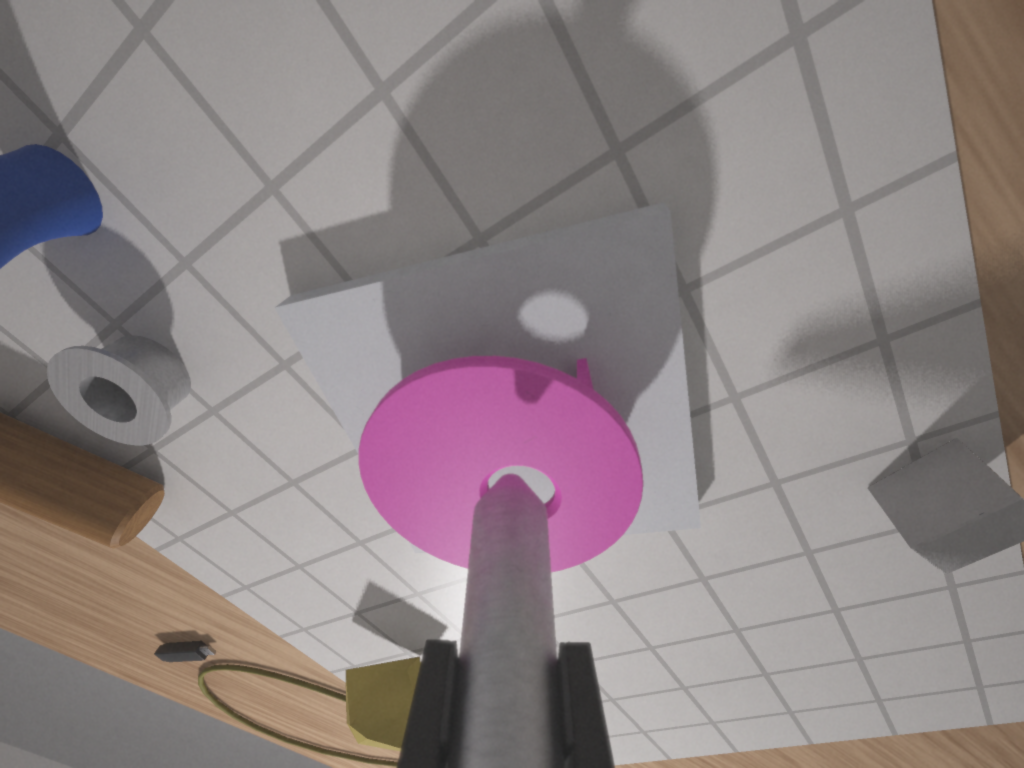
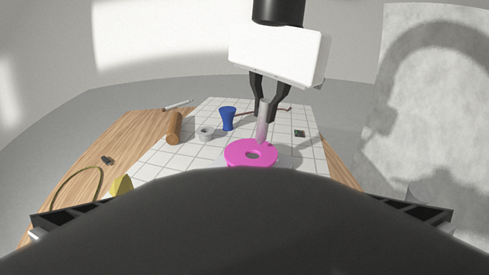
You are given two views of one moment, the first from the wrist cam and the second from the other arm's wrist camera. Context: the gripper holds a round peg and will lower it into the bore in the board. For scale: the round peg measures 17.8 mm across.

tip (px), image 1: (510, 482)
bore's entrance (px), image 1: (520, 496)
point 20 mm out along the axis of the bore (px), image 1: (512, 552)
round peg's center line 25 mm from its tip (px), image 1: (509, 566)
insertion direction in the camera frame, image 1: [0.11, -0.54, 0.83]
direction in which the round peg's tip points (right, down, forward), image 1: [0.01, -0.55, 0.84]
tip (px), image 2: (259, 143)
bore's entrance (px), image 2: (253, 154)
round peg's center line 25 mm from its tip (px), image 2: (261, 130)
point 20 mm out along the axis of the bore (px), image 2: (253, 143)
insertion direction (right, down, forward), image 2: [-0.01, 0.87, 0.50]
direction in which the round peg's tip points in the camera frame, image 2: [-0.08, 0.82, 0.56]
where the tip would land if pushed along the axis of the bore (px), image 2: (259, 149)
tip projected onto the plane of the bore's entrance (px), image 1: (515, 454)
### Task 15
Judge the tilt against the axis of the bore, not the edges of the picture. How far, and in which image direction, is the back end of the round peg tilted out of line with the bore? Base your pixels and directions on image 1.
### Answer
6° to the right
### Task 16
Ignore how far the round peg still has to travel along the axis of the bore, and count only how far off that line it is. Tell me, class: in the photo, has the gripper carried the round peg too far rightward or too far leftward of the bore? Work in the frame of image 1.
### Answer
It has carried it too far leftward.
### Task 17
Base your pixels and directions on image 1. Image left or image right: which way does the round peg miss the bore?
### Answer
Image left
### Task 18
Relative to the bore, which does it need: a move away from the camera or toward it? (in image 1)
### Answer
away
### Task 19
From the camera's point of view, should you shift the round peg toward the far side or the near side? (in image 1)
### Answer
The far side
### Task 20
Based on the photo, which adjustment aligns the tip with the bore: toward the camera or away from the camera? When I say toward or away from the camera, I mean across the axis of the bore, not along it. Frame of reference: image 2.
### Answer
toward
